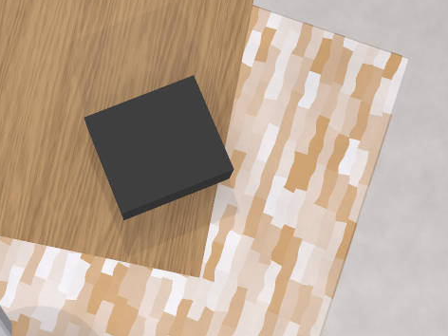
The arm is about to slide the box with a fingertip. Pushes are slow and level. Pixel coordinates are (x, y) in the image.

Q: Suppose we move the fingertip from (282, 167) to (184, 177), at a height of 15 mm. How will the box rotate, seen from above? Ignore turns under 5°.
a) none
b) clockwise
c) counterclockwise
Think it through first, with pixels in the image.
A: In the image, it goes mostly left.
The center of mass is at (158, 148).
The push's line passes below the center of mass.
Pushing left, below the center of mass, turns it clockwise.
Answer: b
